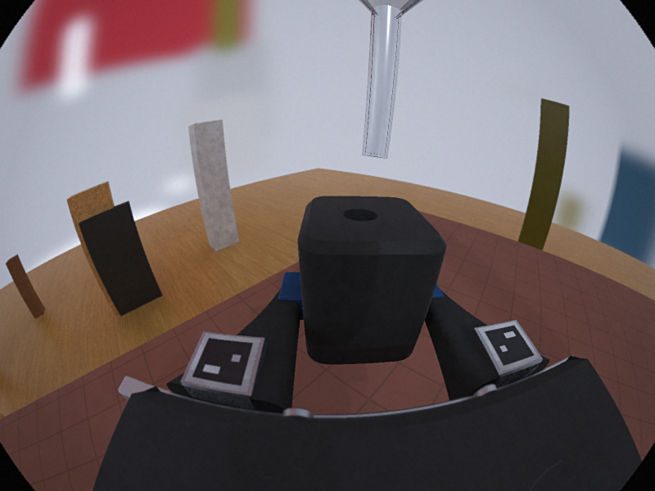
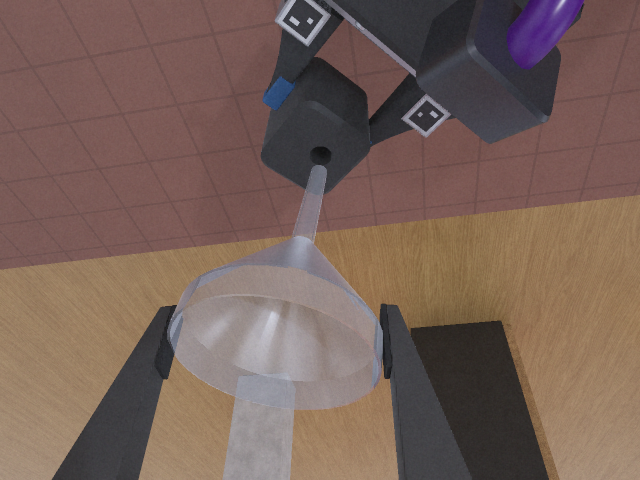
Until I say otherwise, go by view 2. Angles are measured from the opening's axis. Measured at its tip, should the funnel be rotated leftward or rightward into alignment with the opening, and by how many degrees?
Leftward, 6.1°
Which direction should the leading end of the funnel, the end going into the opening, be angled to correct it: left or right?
left
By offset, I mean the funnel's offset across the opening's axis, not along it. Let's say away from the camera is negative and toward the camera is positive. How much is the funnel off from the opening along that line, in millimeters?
+4 mm
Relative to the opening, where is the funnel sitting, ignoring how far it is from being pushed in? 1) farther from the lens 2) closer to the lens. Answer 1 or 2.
2
